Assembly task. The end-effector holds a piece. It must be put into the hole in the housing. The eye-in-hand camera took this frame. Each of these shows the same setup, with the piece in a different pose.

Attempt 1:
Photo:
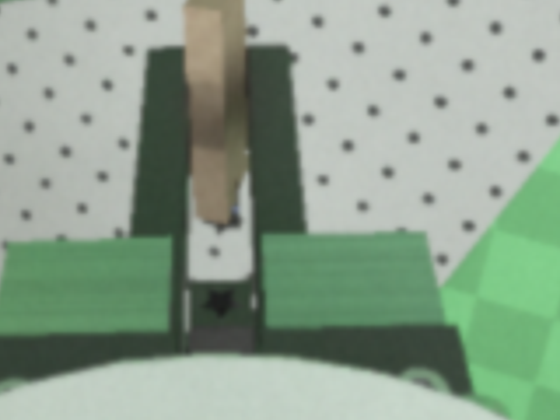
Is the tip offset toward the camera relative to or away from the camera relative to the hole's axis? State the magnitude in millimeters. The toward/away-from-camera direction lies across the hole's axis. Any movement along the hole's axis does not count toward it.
away, 3.1 mm

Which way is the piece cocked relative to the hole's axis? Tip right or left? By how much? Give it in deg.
0 deg
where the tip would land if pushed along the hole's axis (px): (224, 284)

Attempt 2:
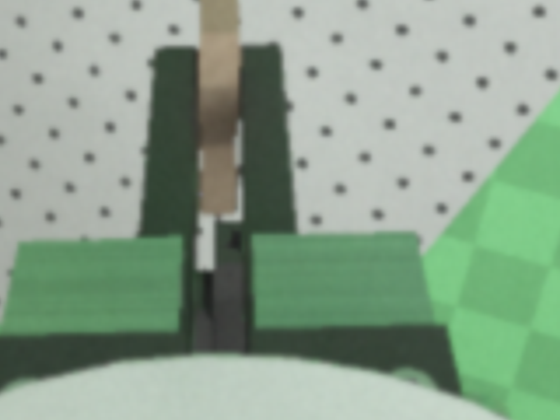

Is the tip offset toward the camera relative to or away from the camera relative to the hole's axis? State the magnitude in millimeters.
toward, 2.0 mm

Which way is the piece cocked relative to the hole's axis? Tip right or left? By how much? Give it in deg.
left, 1 deg
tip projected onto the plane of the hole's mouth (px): (219, 252)

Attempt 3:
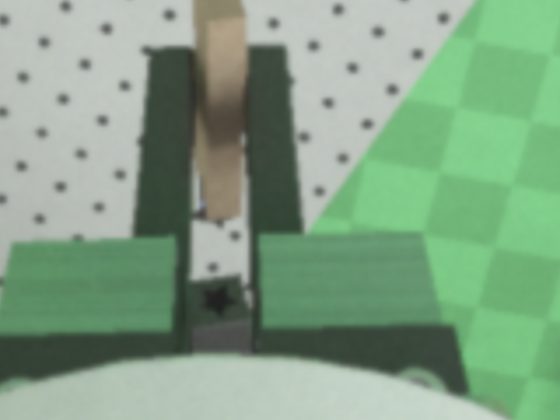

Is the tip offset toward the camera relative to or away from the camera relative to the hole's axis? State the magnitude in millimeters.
toward, 0.1 mm

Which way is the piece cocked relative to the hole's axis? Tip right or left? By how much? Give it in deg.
0 deg
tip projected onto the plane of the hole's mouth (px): (217, 300)

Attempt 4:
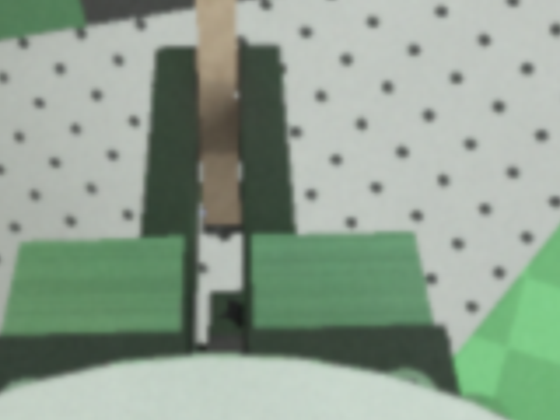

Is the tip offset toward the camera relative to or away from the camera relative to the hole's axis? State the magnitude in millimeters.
away, 2.5 mm

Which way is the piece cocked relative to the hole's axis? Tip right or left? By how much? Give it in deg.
0 deg
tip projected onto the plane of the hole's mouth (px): (224, 298)

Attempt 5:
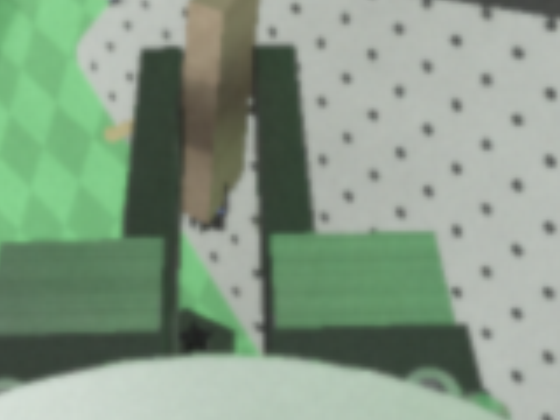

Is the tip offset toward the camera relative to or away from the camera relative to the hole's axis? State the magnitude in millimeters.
away, 2.3 mm

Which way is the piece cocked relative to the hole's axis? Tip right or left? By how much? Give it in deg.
left, 1 deg
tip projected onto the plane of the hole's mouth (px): (204, 325)

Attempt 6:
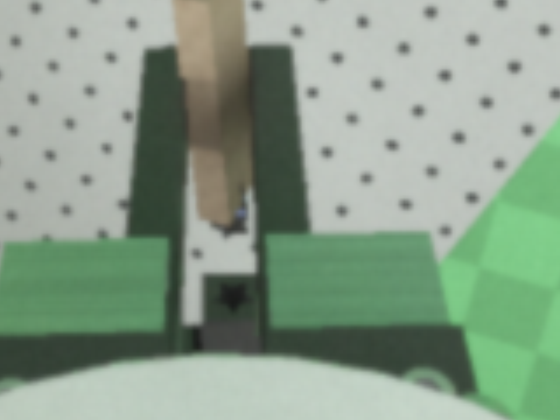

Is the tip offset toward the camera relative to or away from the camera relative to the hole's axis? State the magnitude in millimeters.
away, 2.3 mm

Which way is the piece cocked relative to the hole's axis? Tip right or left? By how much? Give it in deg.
right, 3 deg
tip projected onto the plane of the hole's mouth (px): (232, 282)

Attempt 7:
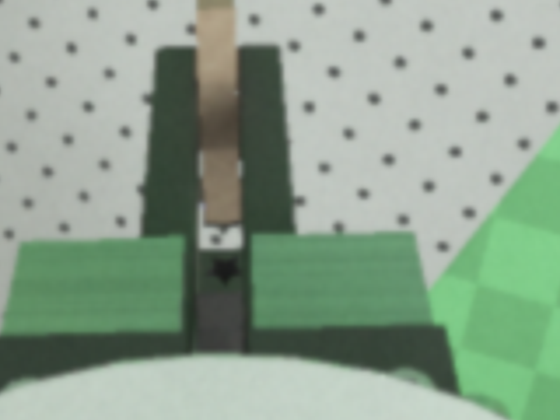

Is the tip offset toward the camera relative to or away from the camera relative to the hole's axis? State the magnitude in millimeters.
0.0 mm

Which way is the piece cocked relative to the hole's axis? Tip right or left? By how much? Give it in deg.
0 deg
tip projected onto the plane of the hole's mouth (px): (224, 269)

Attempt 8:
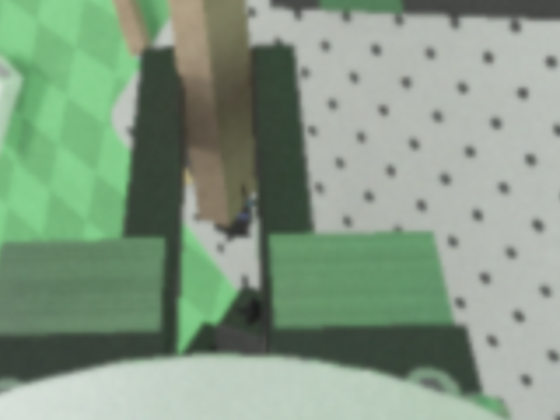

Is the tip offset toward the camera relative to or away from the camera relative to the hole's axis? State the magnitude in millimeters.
toward, 3.8 mm

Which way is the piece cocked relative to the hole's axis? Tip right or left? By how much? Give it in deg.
right, 3 deg
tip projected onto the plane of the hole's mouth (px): (241, 333)
